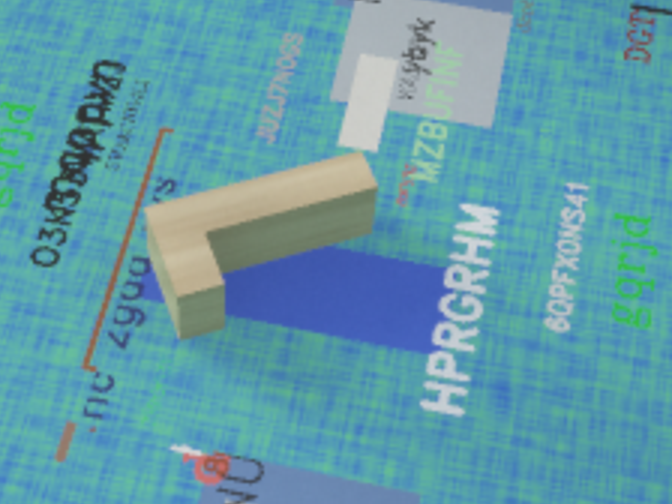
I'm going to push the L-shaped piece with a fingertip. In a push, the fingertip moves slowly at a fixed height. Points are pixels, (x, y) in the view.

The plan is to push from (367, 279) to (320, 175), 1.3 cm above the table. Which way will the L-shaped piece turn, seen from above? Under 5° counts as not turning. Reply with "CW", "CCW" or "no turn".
CCW
